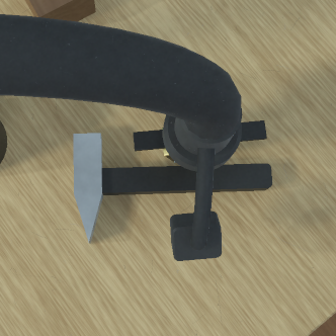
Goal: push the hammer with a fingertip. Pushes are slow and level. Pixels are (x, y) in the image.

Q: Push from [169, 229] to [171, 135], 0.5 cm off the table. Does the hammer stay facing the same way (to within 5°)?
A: No
